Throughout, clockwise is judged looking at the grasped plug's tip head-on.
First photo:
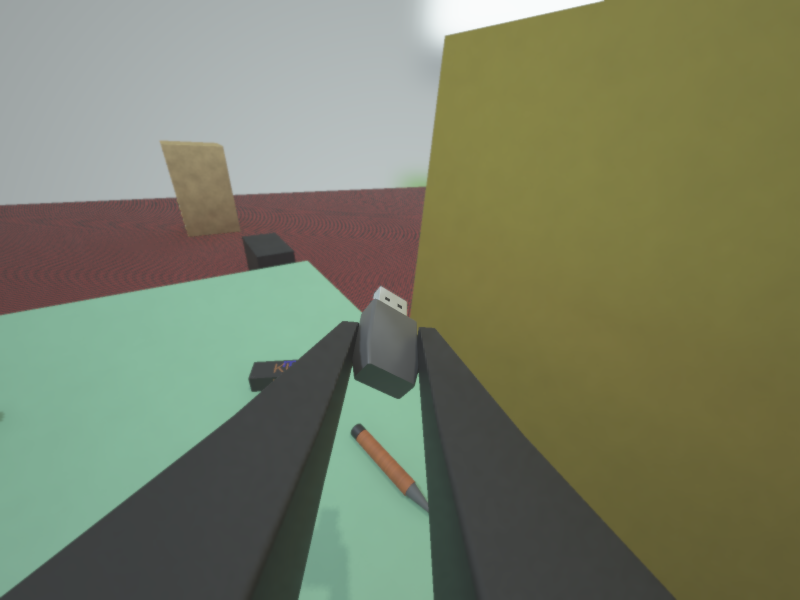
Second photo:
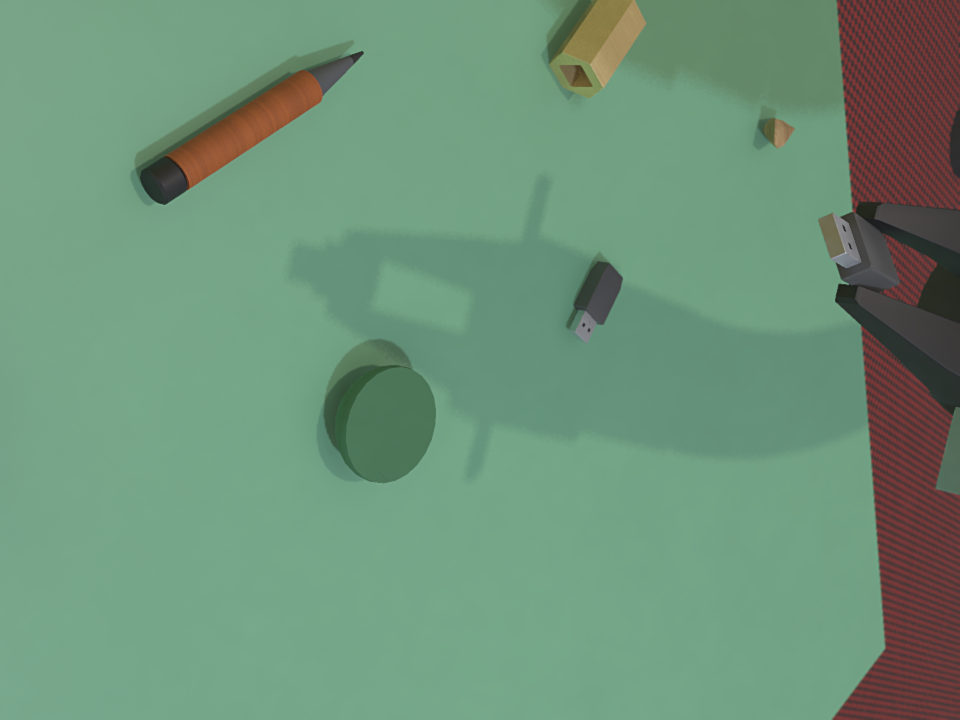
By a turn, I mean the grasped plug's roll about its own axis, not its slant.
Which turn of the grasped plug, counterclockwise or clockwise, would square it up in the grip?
Clockwise
